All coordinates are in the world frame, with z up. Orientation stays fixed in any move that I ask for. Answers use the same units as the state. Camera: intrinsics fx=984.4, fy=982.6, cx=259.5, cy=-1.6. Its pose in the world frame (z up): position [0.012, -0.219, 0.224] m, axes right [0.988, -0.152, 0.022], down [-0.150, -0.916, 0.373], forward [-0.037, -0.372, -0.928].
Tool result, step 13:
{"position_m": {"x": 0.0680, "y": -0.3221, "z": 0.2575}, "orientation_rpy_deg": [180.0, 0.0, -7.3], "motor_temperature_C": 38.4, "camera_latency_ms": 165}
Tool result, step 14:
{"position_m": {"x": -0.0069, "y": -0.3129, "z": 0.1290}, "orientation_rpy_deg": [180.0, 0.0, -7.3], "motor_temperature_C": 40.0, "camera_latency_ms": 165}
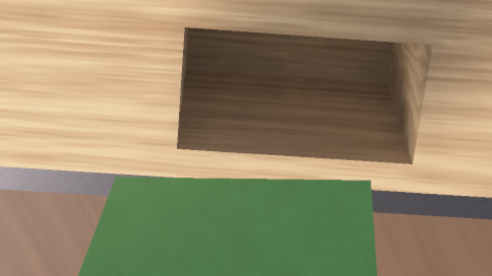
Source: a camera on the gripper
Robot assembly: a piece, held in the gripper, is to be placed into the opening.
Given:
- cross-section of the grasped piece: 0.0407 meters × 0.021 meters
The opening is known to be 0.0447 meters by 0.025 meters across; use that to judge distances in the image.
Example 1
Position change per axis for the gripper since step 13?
{"x": -0.0749, "y": 0.0092, "z": -0.1285}

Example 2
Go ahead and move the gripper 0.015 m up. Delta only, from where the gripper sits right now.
{"x": 0.0000, "y": 0.0000, "z": 0.0150}

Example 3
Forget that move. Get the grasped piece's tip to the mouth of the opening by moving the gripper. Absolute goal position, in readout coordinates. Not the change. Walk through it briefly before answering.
Now at {"x": -0.0069, "y": -0.3129, "z": 0.1290}
Move by {"x": 0.0125, "y": 0.0093, "z": -0.0262}
x: -0.0069 + 0.0125 = 0.0056
y: -0.3129 + 0.0093 = -0.3036
z: 0.1290 - 0.0262 = 0.1028
=> {"x": 0.0056, "y": -0.3036, "z": 0.1028}
